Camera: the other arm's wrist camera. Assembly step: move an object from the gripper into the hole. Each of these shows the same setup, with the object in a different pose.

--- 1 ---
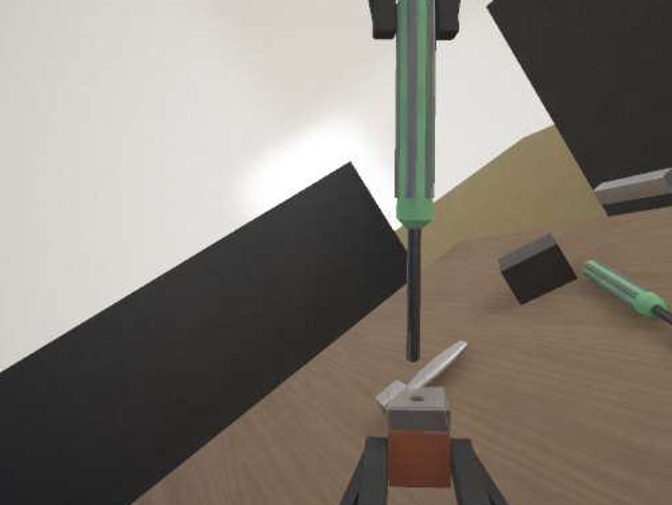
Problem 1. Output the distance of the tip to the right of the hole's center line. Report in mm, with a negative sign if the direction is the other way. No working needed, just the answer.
-1.3
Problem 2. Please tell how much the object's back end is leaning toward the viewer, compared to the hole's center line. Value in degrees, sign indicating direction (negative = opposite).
+1
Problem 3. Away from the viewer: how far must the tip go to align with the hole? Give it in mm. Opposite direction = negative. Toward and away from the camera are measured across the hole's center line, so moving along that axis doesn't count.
-2.8

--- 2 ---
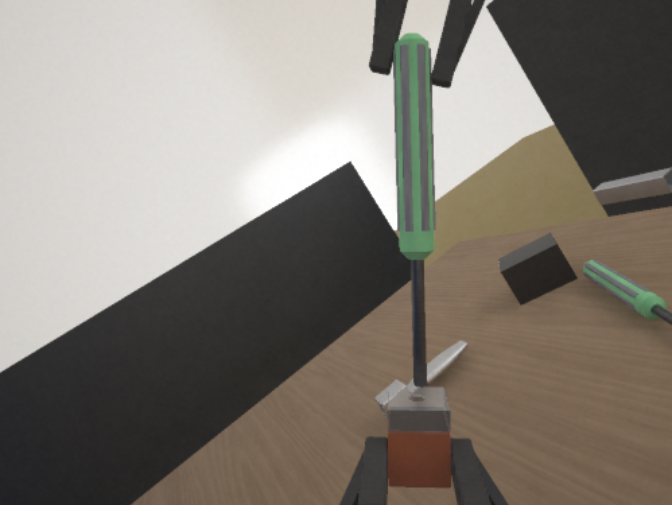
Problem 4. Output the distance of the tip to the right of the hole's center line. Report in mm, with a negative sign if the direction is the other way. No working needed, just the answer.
+1.1
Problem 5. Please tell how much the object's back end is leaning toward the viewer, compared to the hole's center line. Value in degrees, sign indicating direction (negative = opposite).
0
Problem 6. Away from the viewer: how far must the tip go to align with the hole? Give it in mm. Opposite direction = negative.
-10.1

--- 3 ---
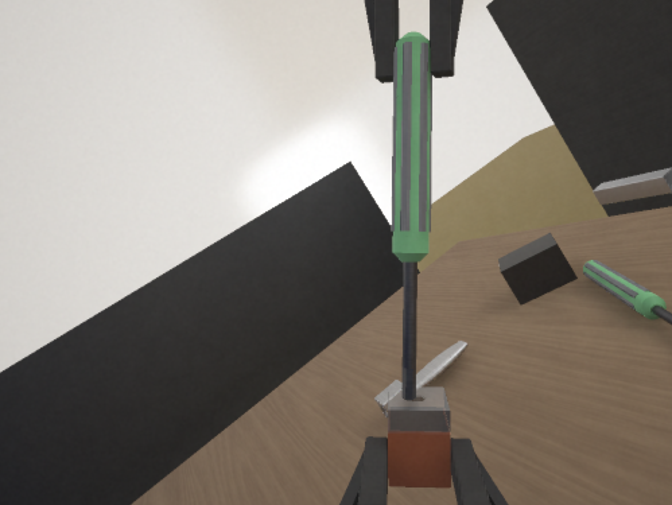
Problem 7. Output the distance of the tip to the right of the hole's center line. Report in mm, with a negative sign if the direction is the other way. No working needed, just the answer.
-2.8
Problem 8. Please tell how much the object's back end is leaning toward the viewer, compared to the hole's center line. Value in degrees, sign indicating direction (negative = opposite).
-5
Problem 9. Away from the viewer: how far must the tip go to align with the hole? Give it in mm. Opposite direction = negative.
+1.4

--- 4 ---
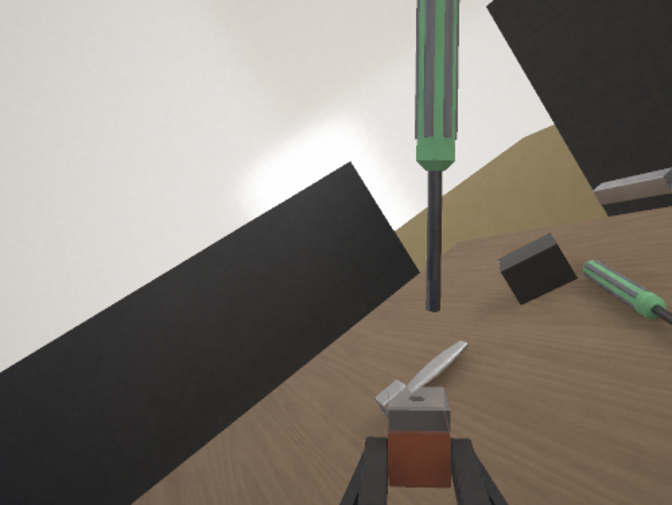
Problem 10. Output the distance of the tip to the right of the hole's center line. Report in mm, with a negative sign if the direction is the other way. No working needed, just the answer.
+5.3
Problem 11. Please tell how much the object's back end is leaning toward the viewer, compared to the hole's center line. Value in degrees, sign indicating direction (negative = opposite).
0
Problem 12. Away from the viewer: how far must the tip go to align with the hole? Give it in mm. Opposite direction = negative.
+5.2

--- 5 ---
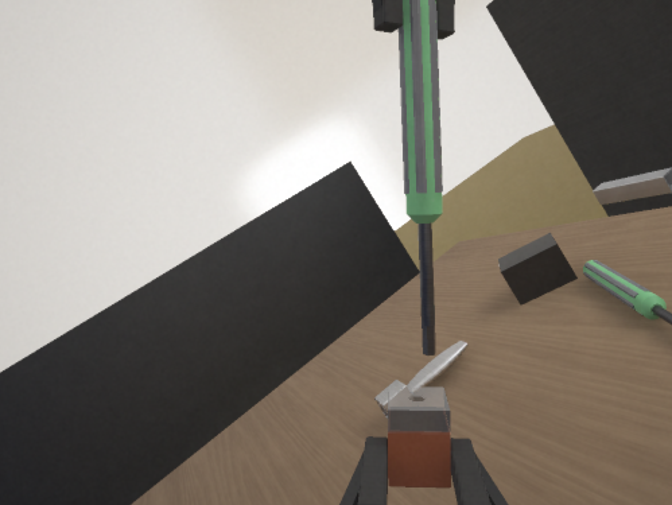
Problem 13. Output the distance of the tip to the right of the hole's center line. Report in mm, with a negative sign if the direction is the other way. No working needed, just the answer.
+4.1
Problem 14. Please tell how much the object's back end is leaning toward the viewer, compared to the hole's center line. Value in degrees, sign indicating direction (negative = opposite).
+2
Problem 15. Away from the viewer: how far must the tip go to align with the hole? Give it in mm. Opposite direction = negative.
-4.4

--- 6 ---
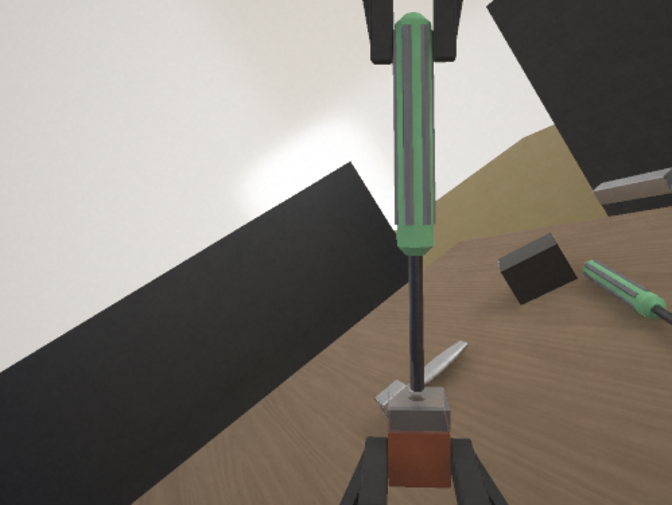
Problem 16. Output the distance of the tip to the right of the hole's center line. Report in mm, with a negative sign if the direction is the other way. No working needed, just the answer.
0.0
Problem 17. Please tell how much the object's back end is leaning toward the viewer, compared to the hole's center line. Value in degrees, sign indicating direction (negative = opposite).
0
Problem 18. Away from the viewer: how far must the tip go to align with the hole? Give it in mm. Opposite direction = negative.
+0.2

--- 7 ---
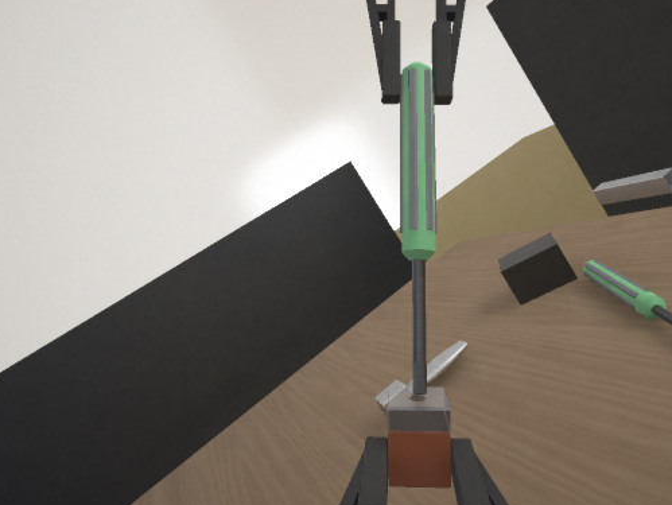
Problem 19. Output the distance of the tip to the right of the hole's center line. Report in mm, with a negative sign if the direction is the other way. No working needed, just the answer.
+0.9
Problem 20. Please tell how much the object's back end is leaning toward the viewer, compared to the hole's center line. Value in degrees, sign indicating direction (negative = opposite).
-16
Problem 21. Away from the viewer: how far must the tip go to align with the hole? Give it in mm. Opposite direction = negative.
-1.1

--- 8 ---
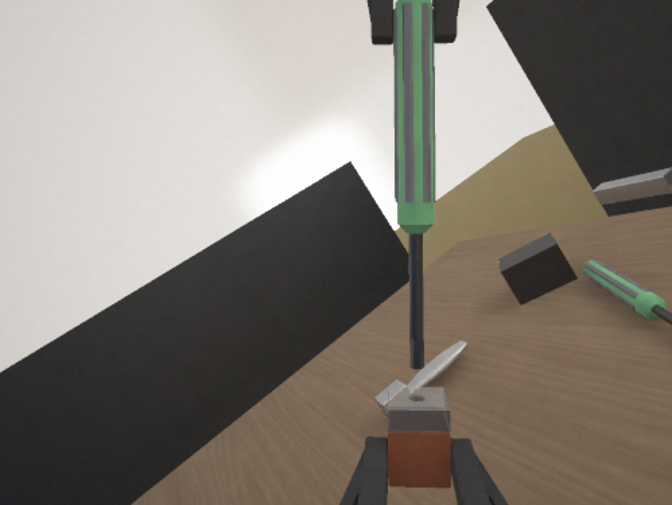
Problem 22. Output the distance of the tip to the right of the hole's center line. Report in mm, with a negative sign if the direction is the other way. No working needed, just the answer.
0.0
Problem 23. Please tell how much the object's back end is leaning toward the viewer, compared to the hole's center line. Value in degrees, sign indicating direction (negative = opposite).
0
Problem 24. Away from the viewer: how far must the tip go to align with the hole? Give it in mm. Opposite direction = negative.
0.0
